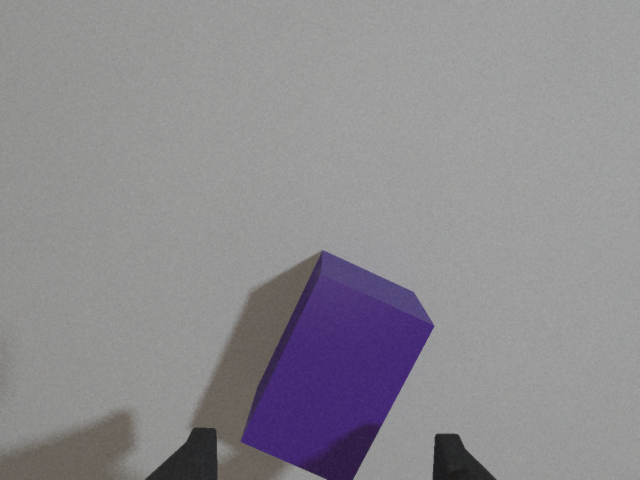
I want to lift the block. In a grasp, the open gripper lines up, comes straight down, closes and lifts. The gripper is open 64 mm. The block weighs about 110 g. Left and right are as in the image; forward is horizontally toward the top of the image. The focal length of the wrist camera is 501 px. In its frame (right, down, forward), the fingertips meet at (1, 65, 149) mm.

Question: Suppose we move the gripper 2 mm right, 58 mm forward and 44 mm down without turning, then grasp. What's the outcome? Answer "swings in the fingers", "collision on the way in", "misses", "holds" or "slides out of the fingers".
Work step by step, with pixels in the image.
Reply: Open fingertips: (245, 240) and (420, 243)
Their height above the table: 25 mm
Way in: clear.
The fingers overlap it by 15 mm from their tips.
They meet a corner or a slope.
That's too steep for friction to hold.
Answer: slides out of the fingers

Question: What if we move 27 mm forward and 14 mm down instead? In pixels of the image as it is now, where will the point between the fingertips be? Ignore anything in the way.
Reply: (325, 353)

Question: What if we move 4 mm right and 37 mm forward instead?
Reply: (340, 339)

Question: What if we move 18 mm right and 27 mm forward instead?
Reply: (388, 373)

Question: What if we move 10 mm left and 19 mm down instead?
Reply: (295, 424)
